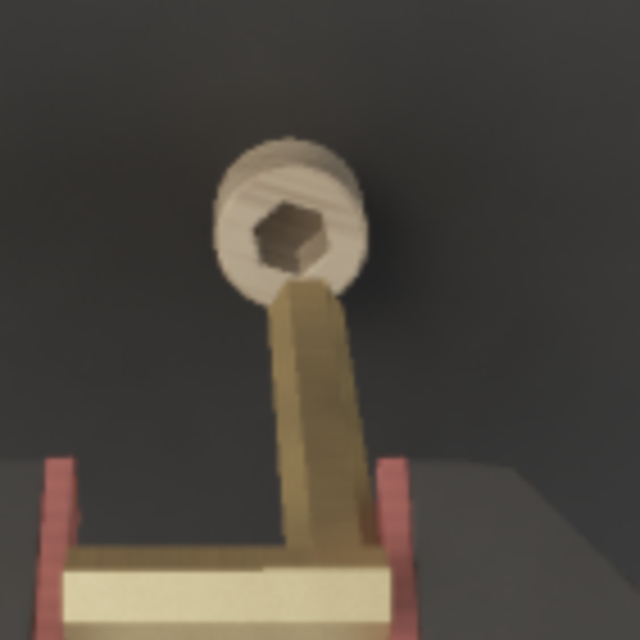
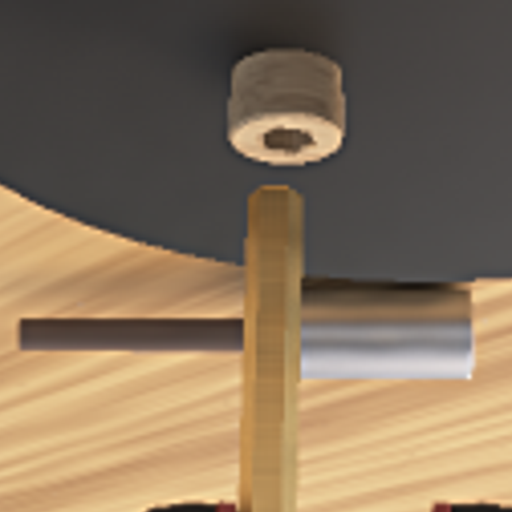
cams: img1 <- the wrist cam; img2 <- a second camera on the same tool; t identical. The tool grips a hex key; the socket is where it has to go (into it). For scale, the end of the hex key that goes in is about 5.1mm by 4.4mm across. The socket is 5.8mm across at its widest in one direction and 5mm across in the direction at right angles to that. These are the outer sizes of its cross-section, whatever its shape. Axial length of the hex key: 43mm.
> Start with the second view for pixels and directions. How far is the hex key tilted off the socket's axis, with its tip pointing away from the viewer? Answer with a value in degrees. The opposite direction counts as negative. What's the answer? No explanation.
+1
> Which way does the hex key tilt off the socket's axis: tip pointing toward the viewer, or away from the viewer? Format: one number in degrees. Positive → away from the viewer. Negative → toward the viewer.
+1
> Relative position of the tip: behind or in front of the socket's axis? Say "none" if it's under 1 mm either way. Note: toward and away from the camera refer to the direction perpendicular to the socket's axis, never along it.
in front
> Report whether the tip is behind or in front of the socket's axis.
in front
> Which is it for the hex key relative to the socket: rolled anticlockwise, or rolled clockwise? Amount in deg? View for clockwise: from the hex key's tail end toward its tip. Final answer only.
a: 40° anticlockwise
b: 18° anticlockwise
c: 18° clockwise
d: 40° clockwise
b
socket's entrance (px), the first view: (291, 240)
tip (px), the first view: (305, 306)
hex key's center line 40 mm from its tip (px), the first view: (337, 589)
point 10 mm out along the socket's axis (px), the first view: (296, 288)
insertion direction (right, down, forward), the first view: [0.01, -0.26, 0.96]
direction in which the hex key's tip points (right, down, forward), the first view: [0.00, -0.28, 0.96]
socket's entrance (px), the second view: (285, 141)
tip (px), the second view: (275, 194)
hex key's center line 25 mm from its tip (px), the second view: (269, 450)
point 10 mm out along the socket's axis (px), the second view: (284, 236)
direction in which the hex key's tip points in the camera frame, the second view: [0.01, -0.92, 0.39]
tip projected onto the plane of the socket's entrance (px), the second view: (277, 129)
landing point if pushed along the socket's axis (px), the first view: (302, 273)
